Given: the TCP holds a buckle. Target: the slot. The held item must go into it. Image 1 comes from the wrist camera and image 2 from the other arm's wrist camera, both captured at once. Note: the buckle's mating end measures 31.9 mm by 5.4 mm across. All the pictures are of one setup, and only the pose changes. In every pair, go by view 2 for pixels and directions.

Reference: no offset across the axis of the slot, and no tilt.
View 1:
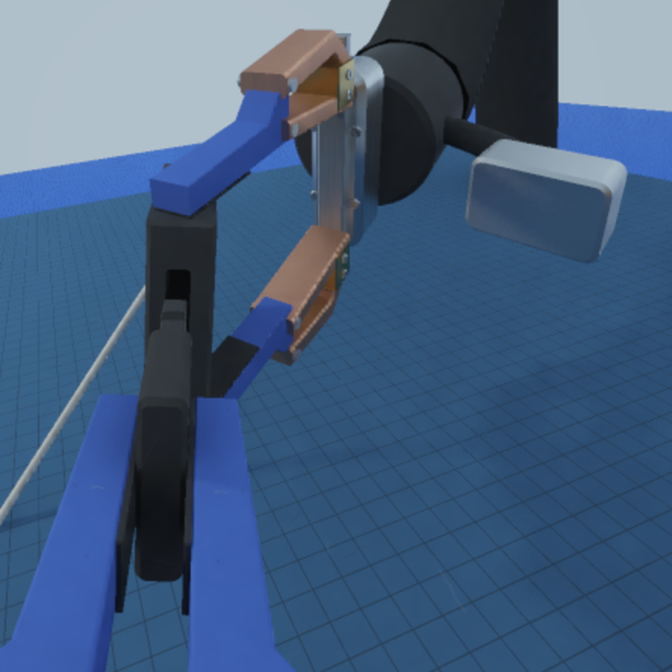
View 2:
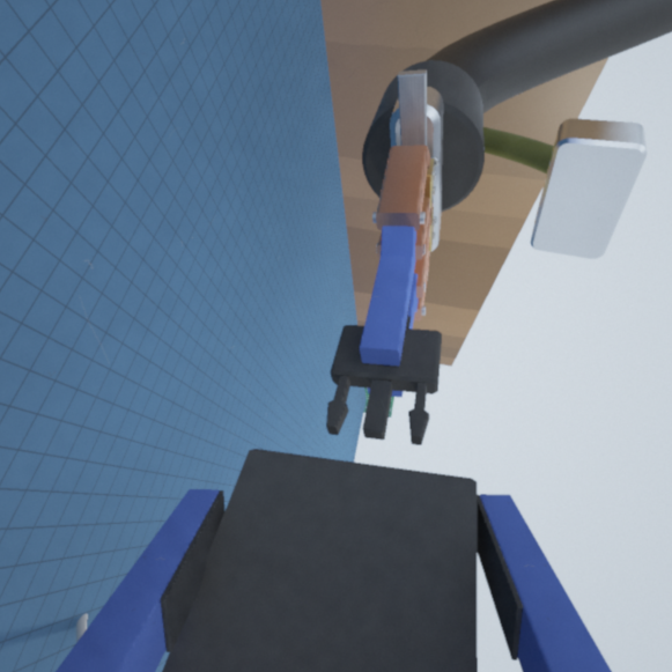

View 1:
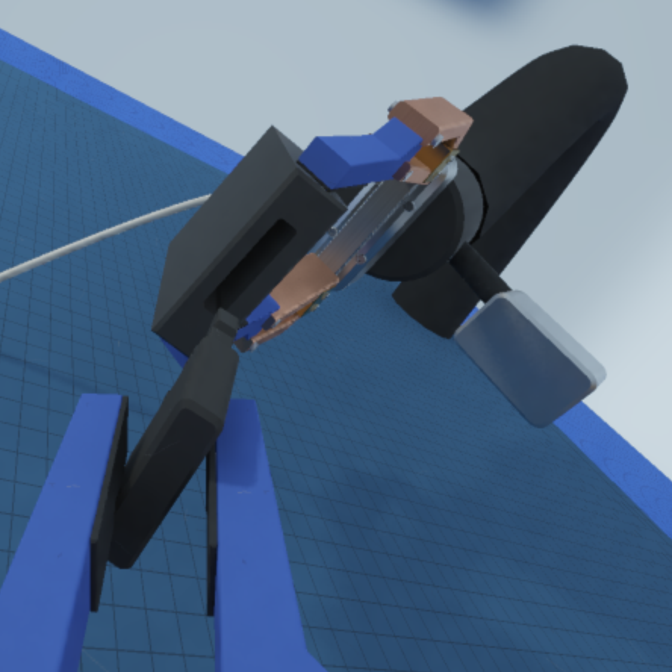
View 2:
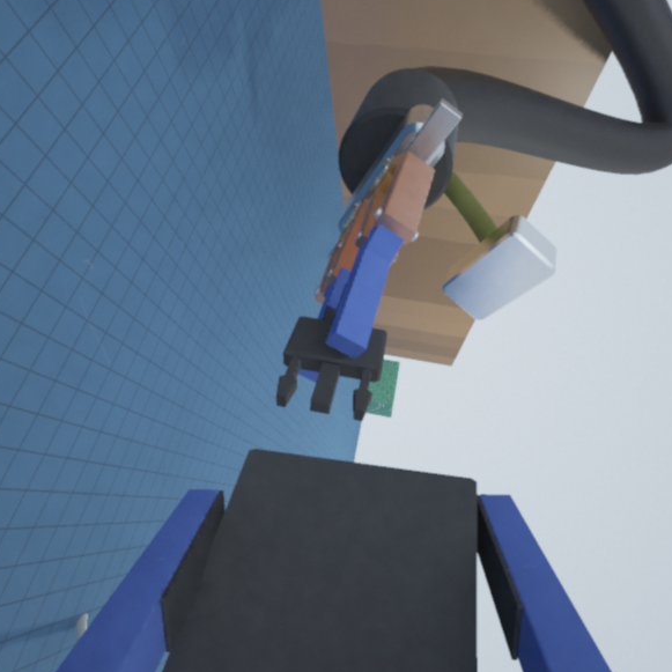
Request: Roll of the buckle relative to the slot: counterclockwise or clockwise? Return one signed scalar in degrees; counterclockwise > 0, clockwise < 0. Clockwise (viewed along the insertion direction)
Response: 10.7

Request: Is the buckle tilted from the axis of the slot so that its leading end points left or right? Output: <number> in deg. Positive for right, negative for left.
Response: 0.8

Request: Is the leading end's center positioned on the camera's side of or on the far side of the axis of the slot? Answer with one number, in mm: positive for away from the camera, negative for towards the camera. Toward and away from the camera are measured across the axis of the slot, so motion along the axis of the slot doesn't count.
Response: 5.4

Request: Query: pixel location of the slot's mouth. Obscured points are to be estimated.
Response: (366, 475)

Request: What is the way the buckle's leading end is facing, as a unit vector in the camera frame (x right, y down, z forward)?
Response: [-0.14, 0.58, -0.80]

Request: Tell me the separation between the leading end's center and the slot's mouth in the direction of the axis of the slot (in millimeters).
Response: 19.5

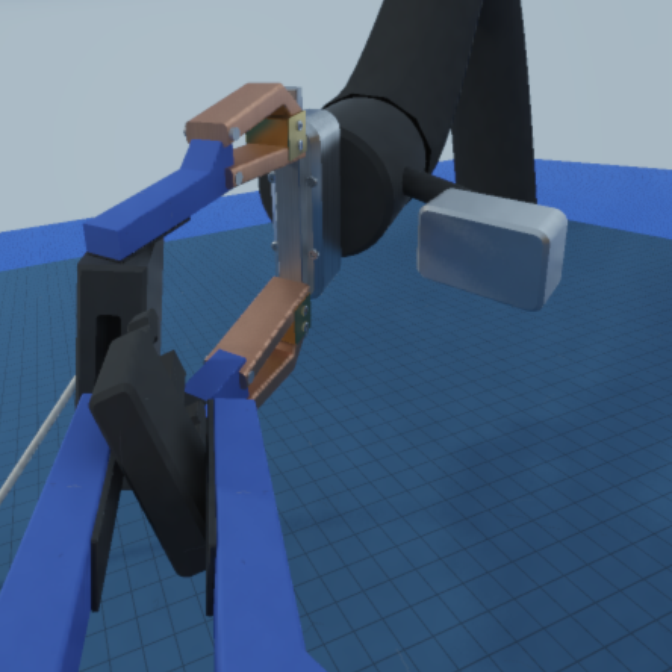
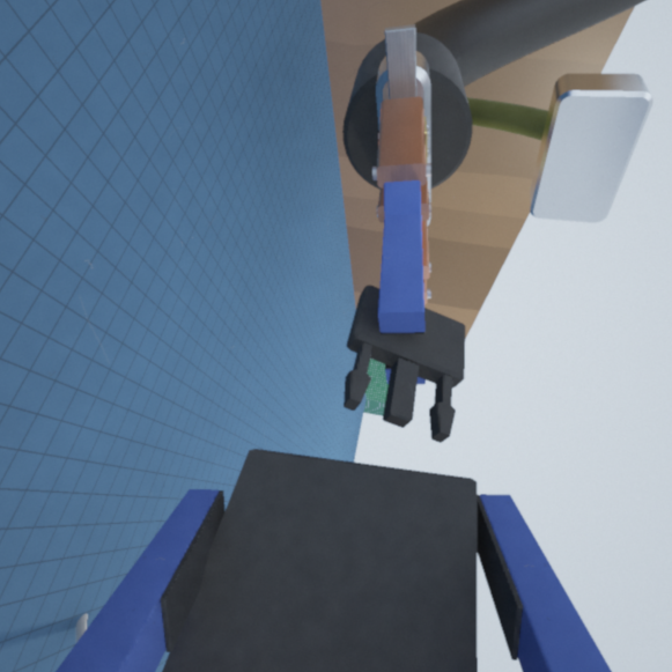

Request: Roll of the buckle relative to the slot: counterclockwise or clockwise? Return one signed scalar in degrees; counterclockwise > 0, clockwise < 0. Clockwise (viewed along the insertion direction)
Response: 27.9

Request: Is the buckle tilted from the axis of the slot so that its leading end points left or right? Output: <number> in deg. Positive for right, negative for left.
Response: 0.0

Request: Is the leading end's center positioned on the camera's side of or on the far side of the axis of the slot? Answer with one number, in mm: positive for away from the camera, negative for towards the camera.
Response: -17.4

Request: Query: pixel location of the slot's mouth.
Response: (366, 475)

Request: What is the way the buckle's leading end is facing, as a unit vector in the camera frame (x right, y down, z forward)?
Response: [-0.18, 0.71, -0.68]

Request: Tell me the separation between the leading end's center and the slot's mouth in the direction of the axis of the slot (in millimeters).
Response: 8.7

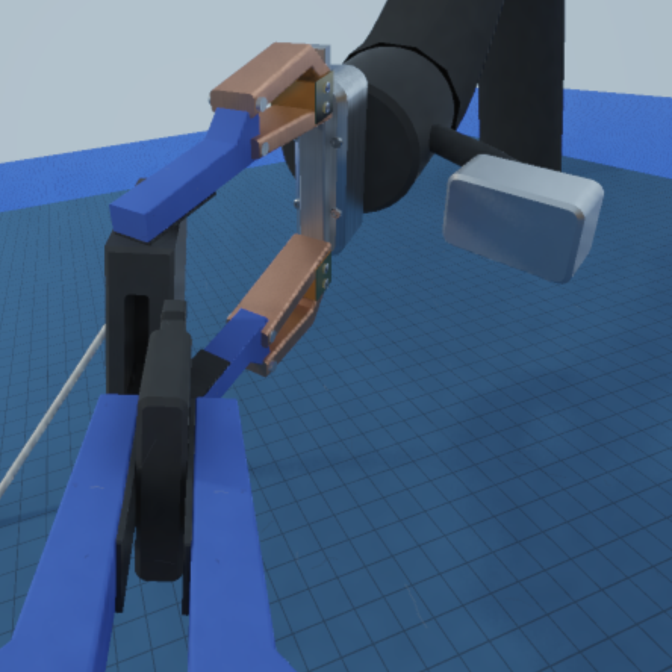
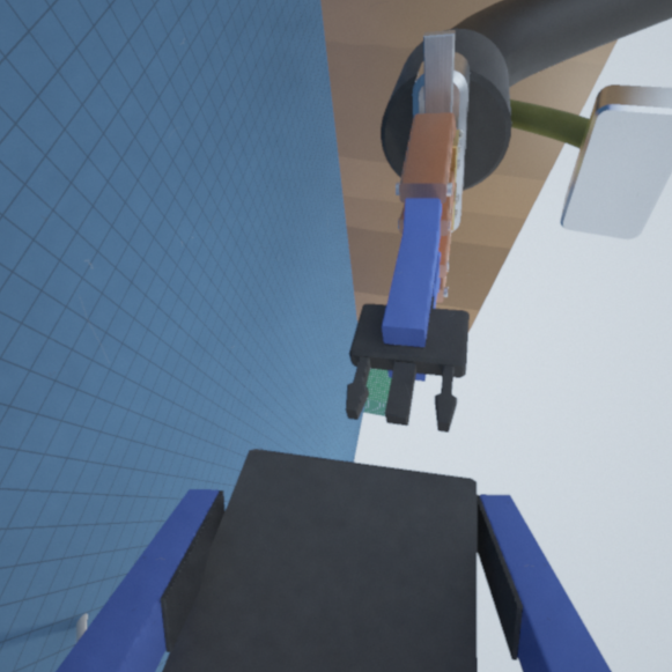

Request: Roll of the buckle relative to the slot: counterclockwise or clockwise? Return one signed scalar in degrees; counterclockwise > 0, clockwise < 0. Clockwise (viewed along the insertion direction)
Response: -0.1

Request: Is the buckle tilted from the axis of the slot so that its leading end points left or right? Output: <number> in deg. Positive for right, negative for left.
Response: -1.3

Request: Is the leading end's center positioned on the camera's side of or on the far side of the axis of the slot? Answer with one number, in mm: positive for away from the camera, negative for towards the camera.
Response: -11.8

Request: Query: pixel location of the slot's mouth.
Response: (366, 475)

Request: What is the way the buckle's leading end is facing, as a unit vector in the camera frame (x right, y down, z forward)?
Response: [-0.21, 0.73, -0.66]

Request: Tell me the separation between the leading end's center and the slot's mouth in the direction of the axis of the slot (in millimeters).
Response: 11.9
